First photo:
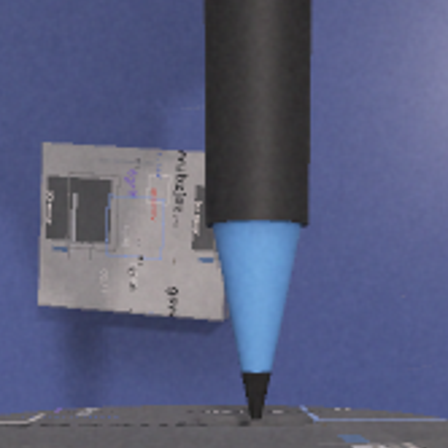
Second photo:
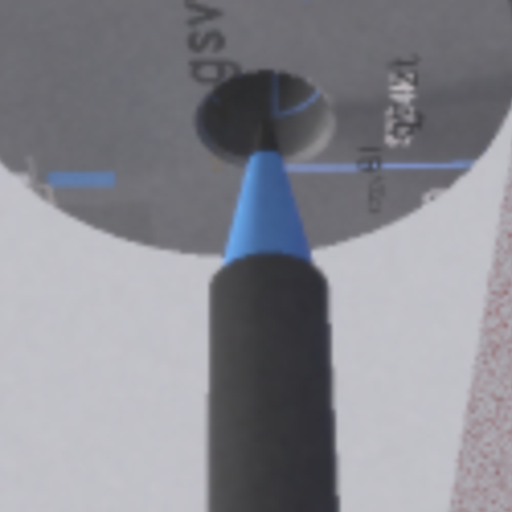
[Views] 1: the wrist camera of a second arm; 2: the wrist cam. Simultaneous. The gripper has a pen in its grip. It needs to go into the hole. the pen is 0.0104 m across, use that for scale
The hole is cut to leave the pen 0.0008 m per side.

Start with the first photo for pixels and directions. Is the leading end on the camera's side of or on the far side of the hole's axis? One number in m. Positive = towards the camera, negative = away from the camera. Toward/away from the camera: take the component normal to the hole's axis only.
0.0000
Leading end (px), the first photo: [255, 418]
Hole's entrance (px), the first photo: [255, 420]
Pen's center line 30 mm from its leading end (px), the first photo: [257, 115]
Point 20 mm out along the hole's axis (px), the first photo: [256, 221]
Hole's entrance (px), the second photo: [265, 122]
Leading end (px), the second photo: [265, 123]
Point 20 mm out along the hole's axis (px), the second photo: [268, 293]
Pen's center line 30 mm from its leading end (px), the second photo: [270, 392]
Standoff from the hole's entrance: 0.0001 m
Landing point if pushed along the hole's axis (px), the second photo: [265, 122]
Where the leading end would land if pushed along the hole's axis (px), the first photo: [255, 420]
